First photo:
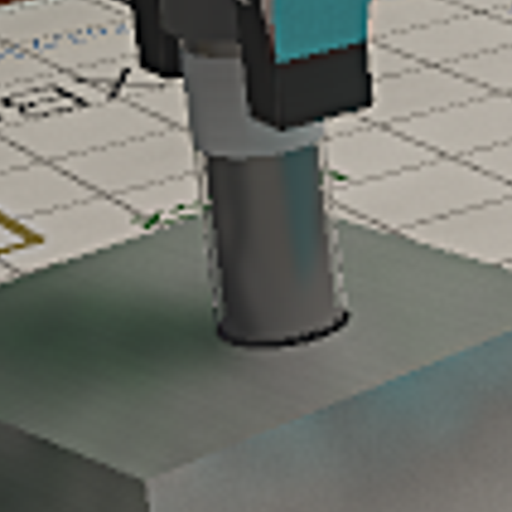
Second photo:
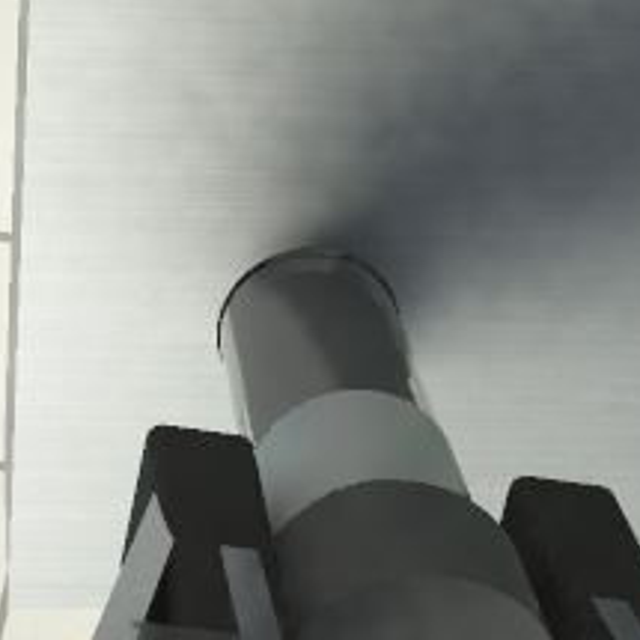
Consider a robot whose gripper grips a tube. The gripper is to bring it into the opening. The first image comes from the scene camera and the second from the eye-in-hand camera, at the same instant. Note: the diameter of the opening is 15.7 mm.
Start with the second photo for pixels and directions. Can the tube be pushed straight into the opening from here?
Yes. It's lined up and straight, so push it straight in.
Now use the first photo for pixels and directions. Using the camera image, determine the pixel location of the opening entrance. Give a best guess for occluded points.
(283, 323)
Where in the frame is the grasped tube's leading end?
(281, 321)
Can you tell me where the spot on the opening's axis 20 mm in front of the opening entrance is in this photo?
(260, 161)
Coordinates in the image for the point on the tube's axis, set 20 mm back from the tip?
(262, 160)
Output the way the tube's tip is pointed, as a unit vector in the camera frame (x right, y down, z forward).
[0.03, 0.92, 0.39]
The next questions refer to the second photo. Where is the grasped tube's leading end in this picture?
(307, 330)
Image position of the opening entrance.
(308, 331)
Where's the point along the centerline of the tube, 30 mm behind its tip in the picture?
(368, 539)
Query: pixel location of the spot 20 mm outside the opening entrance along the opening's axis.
(354, 461)
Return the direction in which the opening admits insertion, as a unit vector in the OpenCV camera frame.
[-0.04, -0.28, 0.96]
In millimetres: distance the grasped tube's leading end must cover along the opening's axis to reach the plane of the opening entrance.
0.4 mm
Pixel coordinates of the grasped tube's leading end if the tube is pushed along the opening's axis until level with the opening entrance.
(307, 328)
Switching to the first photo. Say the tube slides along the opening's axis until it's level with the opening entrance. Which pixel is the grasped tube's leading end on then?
(282, 324)
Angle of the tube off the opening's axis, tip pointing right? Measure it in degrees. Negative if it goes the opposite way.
-0.8
